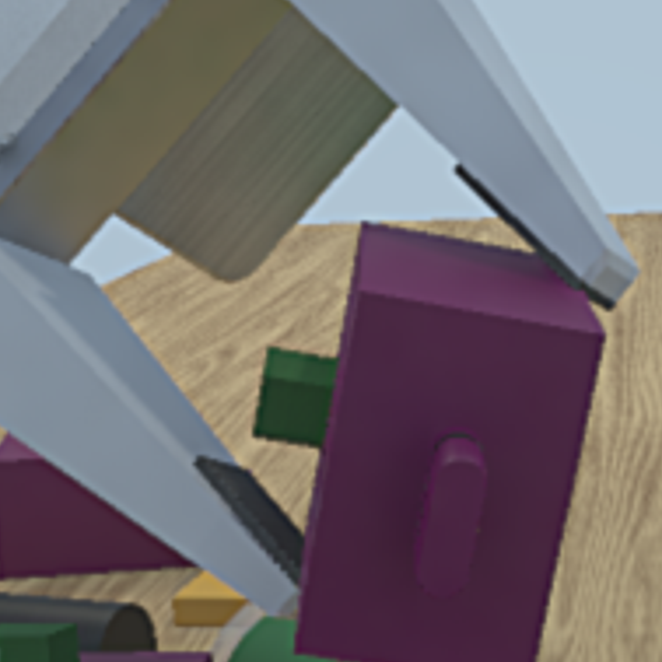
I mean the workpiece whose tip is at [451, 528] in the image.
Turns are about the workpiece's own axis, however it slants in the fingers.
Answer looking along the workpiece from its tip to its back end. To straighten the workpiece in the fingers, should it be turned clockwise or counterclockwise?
clockwise
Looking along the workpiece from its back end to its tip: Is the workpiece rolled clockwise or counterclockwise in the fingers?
clockwise
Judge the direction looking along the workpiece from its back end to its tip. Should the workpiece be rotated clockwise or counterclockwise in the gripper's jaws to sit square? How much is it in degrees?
counterclockwise, 31°
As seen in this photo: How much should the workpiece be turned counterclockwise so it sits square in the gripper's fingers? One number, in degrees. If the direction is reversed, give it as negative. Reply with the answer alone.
-31
